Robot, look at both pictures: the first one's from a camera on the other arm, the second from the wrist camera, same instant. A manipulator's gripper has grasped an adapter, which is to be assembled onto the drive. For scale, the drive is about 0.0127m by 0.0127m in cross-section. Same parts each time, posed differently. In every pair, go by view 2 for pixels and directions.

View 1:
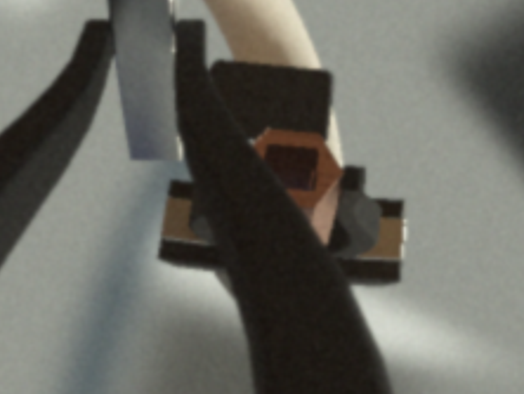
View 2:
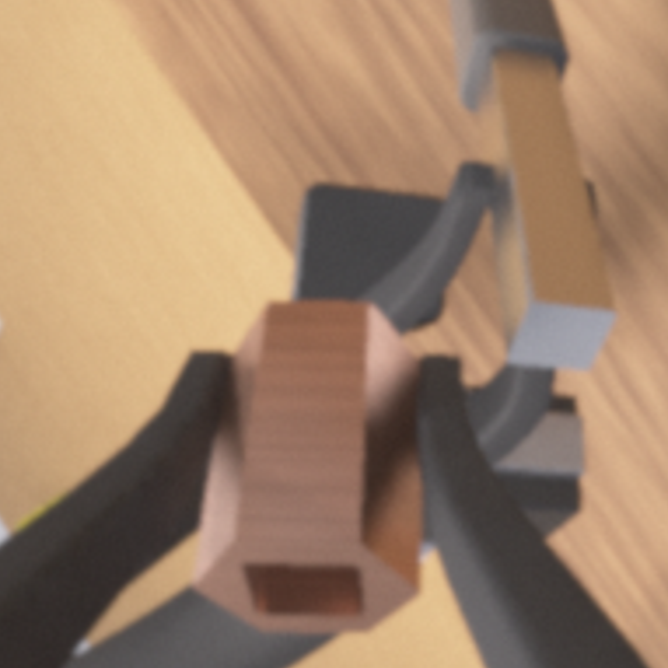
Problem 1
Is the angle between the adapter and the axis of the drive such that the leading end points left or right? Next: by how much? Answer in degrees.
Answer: right, 1°
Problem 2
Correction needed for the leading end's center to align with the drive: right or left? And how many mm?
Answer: right, 32.6 mm
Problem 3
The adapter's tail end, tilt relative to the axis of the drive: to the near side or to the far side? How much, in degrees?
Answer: near side, 1°
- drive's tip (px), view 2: (561, 338)
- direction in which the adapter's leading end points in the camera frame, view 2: [0.00, -0.70, 0.71]
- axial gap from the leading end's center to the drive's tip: 2.4 mm

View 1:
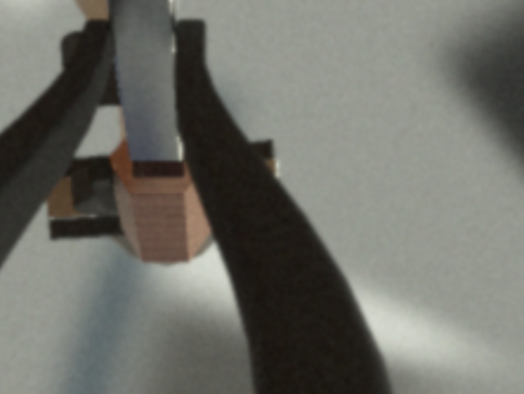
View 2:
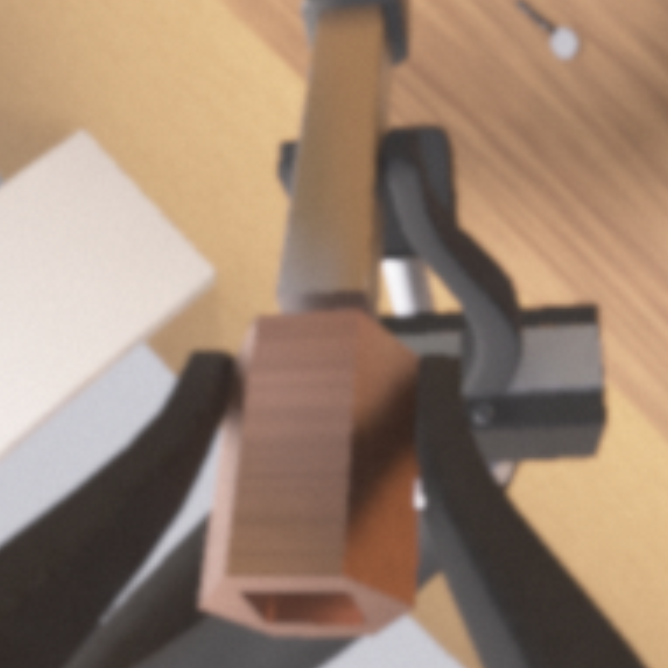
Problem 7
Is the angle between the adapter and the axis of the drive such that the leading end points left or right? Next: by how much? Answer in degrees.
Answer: 0°
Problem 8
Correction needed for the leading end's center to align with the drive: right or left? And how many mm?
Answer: 0.0 mm
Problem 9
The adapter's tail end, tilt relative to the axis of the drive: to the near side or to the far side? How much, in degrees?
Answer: 0°
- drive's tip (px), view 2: (328, 319)
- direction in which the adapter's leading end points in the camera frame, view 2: [0.02, -0.80, 0.60]
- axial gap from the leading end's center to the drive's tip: 6.7 mm

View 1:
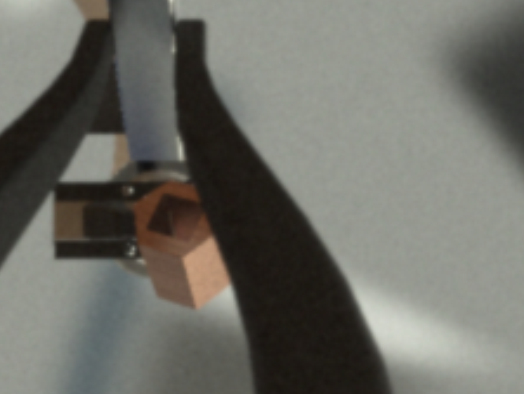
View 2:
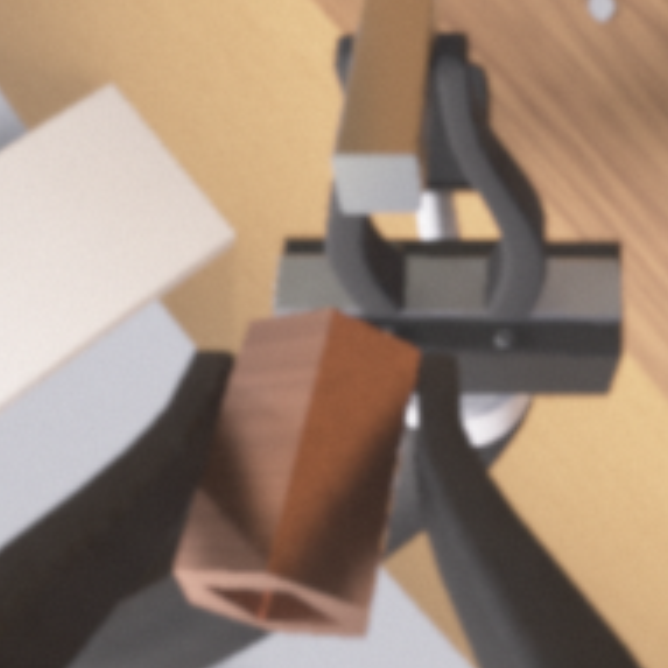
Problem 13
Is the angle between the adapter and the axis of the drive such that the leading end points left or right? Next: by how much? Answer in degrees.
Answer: right, 5°
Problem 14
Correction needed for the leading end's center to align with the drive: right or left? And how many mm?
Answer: right, 2.4 mm
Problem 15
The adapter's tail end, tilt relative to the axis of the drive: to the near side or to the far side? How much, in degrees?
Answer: far side, 1°
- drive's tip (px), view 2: (377, 185)
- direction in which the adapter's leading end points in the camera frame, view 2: [0.17, -0.80, 0.57]
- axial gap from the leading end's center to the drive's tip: 28.5 mm

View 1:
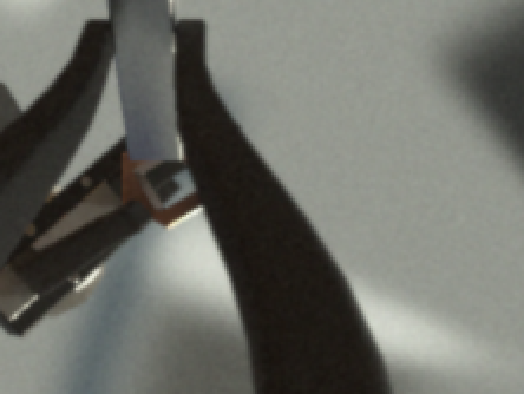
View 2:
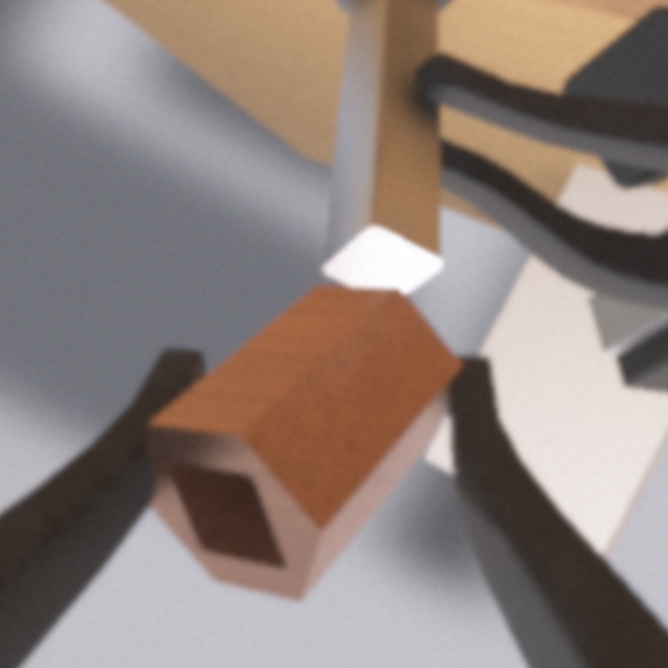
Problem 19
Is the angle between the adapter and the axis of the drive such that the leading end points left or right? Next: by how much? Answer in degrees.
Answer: right, 27°
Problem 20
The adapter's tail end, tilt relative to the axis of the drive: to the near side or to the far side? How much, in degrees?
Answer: near side, 23°
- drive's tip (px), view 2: (381, 266)
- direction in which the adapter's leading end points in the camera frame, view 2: [0.45, -0.44, 0.78]
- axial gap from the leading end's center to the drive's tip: 14.7 mm
